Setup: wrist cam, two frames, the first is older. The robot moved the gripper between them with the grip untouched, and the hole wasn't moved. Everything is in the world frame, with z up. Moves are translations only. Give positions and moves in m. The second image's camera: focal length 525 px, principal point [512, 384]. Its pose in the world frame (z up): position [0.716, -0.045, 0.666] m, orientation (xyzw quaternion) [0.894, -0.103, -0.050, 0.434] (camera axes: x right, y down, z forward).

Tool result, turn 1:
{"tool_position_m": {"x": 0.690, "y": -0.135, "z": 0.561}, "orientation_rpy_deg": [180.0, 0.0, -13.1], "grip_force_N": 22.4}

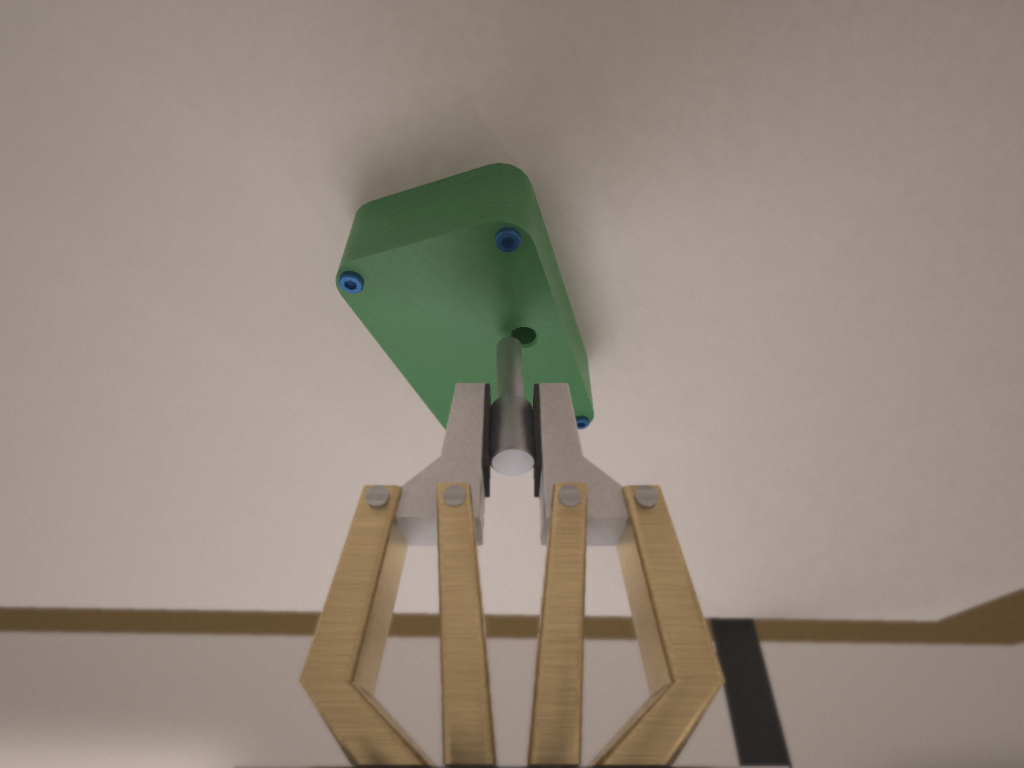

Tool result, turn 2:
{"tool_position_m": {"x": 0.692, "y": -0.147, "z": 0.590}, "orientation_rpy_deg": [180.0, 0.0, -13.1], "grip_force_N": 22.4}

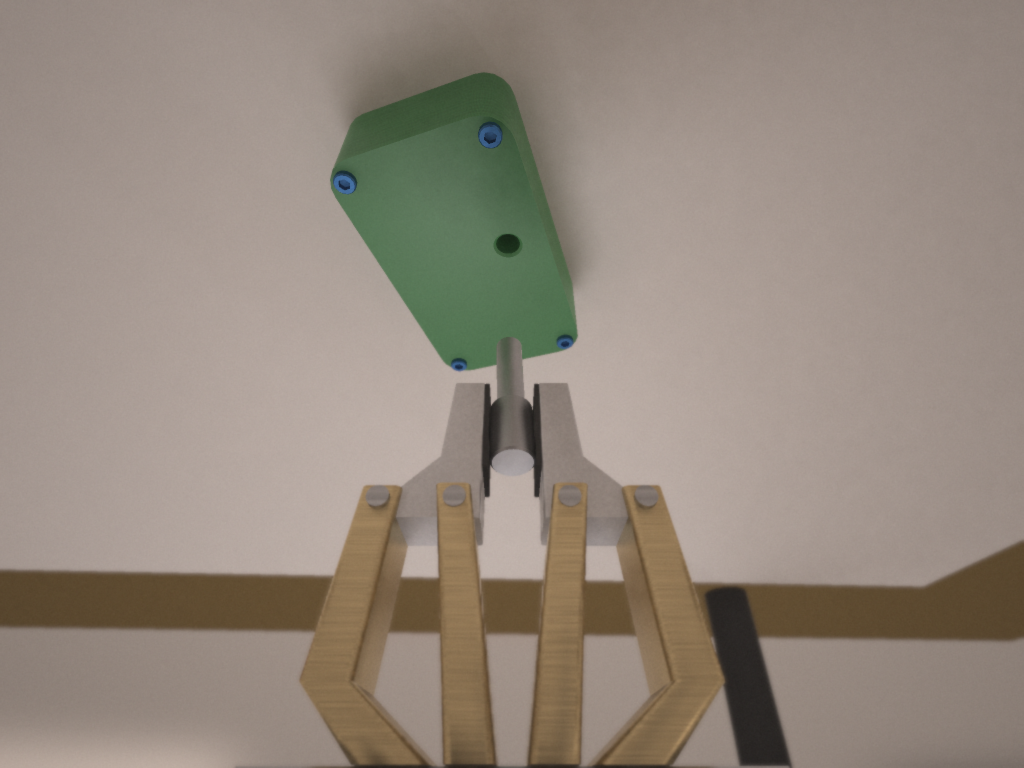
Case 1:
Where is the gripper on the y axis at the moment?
-0.147
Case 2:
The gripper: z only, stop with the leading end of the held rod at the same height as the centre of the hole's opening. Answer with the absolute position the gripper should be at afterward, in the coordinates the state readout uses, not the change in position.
{"x": 0.692, "y": -0.147, "z": 0.557}
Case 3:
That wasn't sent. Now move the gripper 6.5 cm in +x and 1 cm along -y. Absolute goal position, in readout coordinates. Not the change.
{"x": 0.757, "y": -0.157, "z": 0.590}
